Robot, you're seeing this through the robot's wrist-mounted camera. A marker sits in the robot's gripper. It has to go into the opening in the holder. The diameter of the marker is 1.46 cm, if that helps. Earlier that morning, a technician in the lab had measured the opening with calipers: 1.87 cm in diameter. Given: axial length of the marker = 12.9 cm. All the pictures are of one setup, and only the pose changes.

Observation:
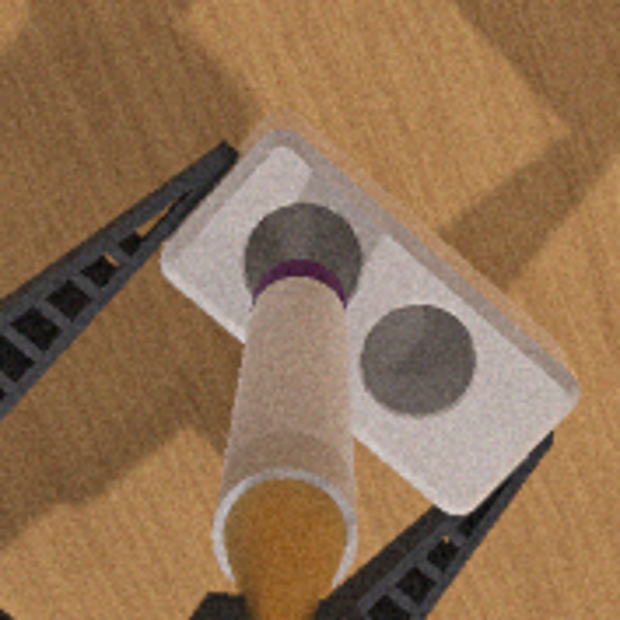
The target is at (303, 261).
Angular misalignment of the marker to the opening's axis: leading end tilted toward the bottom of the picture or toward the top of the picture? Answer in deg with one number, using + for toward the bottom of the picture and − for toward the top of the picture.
1
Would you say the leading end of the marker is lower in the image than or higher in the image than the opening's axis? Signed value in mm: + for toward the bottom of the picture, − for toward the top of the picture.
5.5
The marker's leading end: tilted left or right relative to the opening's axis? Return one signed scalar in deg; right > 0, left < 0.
1

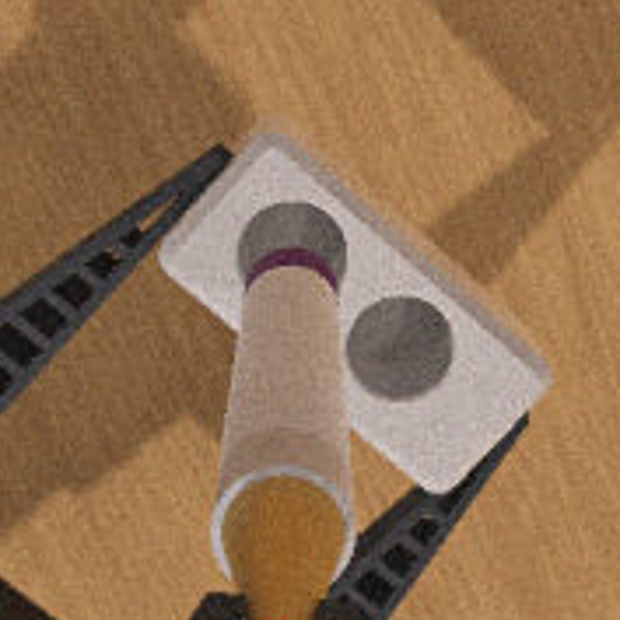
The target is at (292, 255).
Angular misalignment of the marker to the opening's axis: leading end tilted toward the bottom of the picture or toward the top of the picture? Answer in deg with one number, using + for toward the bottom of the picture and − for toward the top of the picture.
0
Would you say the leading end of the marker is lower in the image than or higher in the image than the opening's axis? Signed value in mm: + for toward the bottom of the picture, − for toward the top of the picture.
0.0
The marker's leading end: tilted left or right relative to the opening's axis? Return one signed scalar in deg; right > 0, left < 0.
0

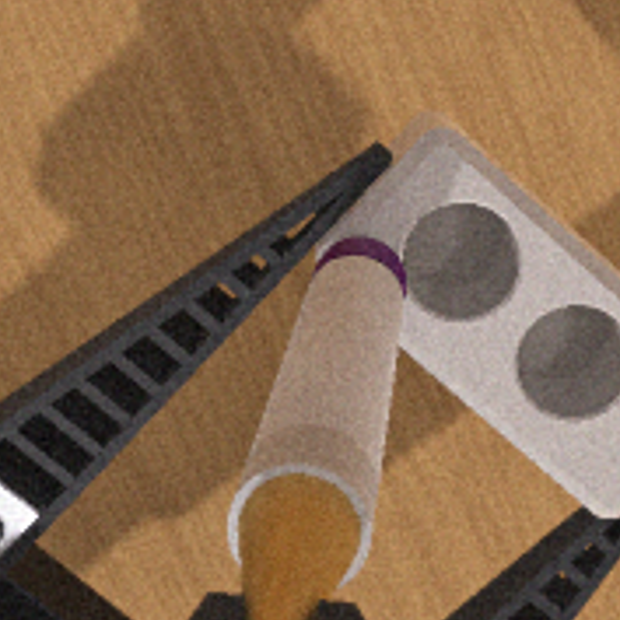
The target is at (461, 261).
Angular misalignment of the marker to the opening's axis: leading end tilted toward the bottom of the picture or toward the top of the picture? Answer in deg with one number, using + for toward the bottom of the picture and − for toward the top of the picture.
-2
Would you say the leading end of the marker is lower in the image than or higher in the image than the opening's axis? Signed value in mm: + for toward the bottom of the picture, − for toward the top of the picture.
2.2
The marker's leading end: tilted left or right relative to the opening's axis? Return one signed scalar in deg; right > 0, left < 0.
6

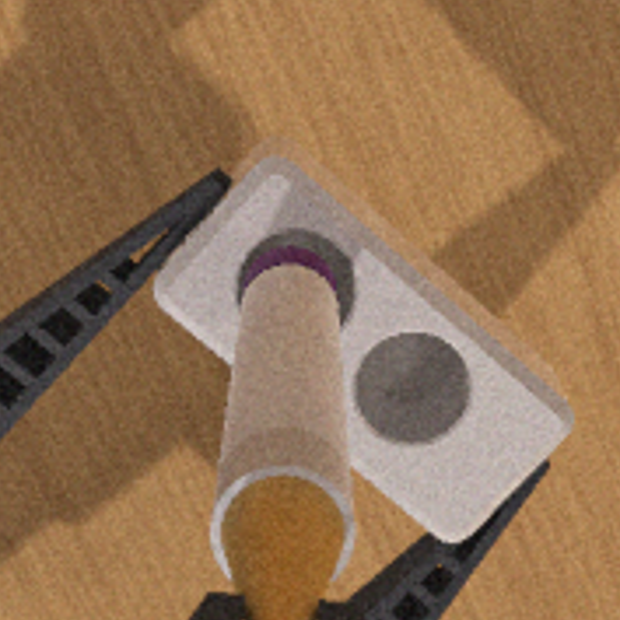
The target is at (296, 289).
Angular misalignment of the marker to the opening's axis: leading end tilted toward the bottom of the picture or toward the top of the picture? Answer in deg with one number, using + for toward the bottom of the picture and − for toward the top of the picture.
0
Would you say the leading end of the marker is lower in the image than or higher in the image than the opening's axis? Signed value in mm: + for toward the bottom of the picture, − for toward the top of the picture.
-0.7
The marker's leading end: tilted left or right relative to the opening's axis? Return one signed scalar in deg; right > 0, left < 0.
0

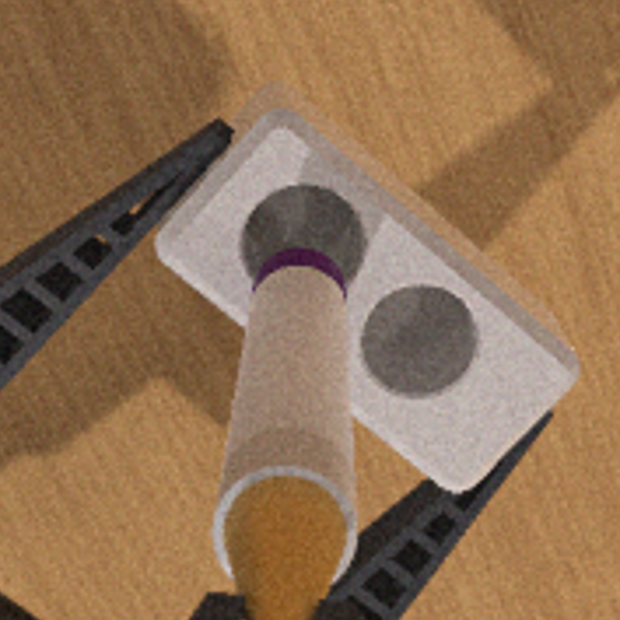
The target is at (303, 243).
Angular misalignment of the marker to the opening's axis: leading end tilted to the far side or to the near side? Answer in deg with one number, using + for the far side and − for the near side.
4
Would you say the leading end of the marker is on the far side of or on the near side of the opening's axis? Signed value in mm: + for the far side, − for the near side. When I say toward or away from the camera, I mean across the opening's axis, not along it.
7.3
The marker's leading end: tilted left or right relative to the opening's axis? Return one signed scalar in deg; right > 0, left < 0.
3

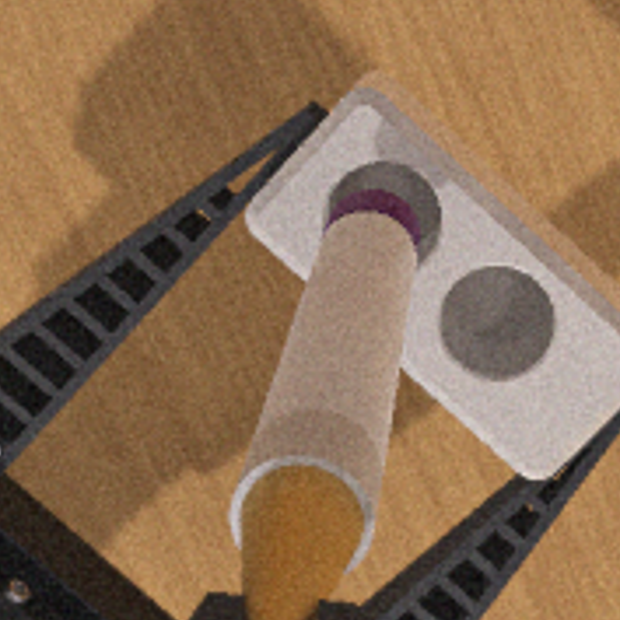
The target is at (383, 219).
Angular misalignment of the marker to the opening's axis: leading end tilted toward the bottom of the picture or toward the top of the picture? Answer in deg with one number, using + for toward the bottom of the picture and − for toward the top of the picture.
-5
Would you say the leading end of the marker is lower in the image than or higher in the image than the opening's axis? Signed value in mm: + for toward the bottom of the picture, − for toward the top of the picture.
-0.3
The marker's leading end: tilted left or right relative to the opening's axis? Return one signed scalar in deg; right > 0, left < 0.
-1
